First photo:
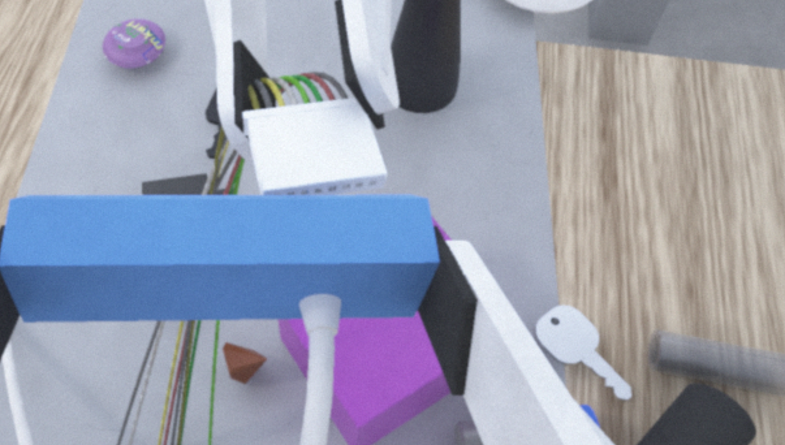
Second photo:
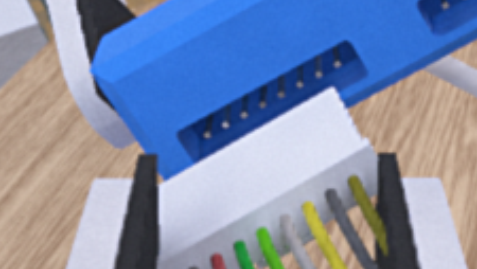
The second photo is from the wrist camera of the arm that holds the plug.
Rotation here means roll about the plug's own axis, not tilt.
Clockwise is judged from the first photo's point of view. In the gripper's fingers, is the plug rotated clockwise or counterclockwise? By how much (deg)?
Clockwise, 28.9°

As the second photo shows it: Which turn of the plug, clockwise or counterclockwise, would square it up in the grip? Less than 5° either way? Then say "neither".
Clockwise

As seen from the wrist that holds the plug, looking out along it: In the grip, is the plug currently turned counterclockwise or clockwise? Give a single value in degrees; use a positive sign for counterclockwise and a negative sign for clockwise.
28.9

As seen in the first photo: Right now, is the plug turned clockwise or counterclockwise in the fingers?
Clockwise
